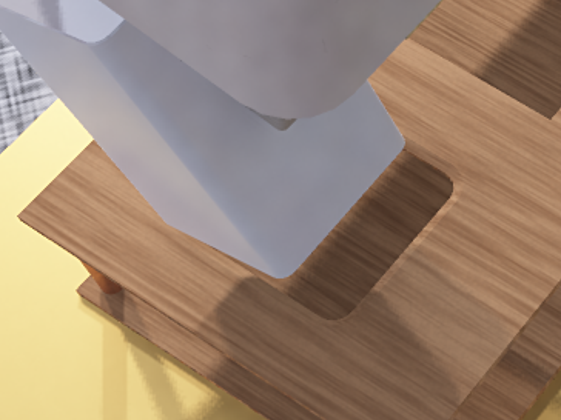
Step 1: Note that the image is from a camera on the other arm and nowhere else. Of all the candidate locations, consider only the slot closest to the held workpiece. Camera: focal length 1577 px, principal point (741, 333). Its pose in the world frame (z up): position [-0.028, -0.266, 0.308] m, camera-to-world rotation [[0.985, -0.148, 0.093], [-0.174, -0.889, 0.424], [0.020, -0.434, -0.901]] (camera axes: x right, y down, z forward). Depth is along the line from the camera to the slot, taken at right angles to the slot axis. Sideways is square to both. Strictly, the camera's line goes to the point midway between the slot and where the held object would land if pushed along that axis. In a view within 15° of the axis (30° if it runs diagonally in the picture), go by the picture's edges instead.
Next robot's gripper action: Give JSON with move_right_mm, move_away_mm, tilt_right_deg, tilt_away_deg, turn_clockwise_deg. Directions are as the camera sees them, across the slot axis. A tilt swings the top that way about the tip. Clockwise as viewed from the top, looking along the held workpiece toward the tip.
{"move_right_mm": 4.8, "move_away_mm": 2.8, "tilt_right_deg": 9, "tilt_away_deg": -15, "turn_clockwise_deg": 0}
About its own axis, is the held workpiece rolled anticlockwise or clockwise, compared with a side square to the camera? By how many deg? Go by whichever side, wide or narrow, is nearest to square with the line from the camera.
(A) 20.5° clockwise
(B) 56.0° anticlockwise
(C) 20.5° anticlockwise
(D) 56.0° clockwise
C
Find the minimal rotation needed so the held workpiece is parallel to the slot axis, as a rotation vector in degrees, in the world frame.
[12, 13, 0]
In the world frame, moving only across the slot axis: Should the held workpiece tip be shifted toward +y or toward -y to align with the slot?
+y
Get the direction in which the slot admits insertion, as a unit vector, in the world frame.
[0.00, 0.00, -1.00]
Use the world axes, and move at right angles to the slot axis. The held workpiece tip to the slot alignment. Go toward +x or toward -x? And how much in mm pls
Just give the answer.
+x, 3.8 mm
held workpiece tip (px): (284, 181)
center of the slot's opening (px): (323, 203)
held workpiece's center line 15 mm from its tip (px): (245, 127)
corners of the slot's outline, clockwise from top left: (310, 90), (461, 180), (336, 325), (182, 227)
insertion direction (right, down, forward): [-0.02, 0.43, 0.90]
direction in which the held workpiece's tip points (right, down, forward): [0.24, 0.56, 0.79]
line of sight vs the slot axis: 33.0°
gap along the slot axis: 16.3 mm
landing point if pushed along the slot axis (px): (304, 224)
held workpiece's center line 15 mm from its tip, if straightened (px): (264, 137)
